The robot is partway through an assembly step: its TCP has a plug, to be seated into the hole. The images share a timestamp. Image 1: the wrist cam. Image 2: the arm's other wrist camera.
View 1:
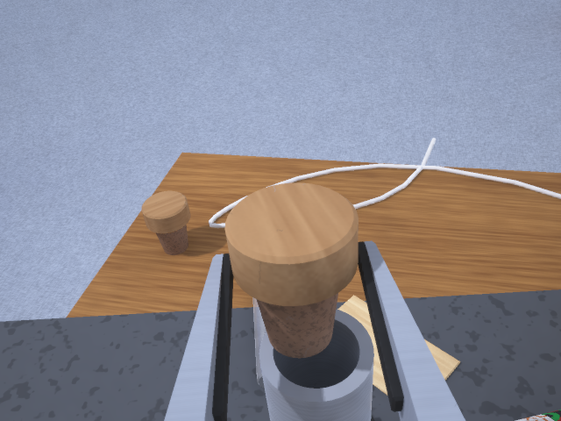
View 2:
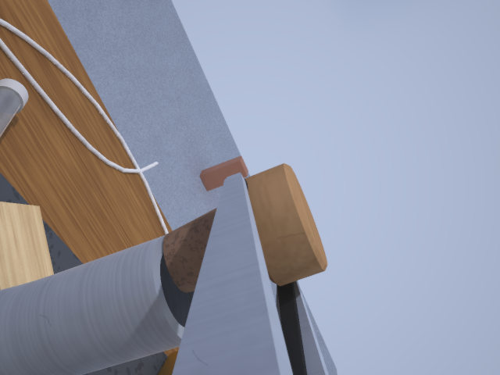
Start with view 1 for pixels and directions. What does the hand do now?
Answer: Tilt the plug's back end 3° to the near side, pivoting on its tip. Move the plug 3.6 mm right and 5.3 mm to the near side. Then slide it straight in.

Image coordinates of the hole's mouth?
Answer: (316, 349)

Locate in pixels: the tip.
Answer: (300, 332)

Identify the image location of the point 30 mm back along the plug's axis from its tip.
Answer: (292, 239)

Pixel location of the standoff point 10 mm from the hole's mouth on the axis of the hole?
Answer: (314, 323)

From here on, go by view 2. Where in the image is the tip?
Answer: (178, 262)

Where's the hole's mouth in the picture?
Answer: (181, 287)

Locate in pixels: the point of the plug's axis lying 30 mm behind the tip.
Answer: (285, 223)

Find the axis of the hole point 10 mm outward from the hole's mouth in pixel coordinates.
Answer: (216, 275)

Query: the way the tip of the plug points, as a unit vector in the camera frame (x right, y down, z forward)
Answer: [-0.92, 0.35, 0.17]

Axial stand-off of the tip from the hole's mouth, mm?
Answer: 0.5 mm

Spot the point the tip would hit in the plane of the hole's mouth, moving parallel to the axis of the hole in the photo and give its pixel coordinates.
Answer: (176, 263)

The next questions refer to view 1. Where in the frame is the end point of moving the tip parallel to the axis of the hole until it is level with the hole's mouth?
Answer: (300, 333)
